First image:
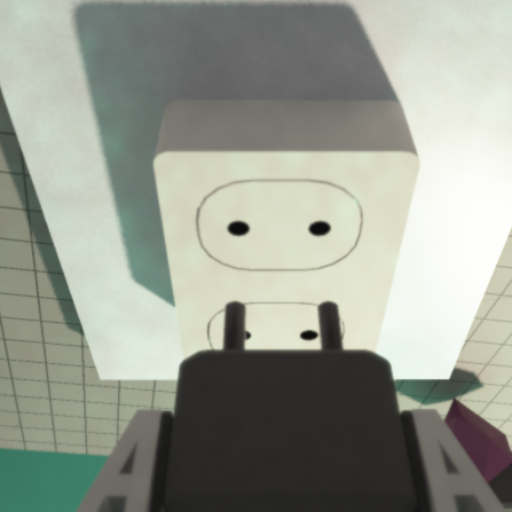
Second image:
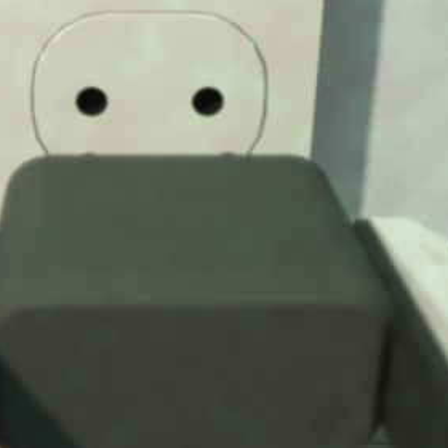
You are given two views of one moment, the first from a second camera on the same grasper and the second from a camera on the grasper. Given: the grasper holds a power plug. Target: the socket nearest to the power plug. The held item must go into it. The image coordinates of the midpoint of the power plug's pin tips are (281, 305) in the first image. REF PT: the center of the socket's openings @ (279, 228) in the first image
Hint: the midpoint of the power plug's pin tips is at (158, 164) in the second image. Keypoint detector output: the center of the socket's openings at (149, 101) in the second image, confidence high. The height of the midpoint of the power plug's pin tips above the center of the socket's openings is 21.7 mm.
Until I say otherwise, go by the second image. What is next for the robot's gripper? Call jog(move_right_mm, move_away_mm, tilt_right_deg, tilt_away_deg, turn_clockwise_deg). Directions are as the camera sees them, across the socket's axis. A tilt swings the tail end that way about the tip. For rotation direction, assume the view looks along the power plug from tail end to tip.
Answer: jog(0.0, 0.0, 0, 0, 0)
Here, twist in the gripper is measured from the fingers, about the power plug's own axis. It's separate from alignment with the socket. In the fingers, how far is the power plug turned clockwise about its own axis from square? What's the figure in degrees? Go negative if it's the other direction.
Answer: 0
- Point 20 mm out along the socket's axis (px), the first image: (281, 298)
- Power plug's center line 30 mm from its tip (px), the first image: (286, 455)
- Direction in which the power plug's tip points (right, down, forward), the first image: [-0.01, -0.65, 0.76]
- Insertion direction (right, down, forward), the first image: [-0.01, -0.65, 0.76]
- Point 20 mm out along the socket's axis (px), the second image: (157, 159)
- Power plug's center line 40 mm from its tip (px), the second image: (185, 373)
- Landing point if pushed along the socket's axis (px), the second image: (149, 101)
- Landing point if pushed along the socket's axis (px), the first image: (279, 228)
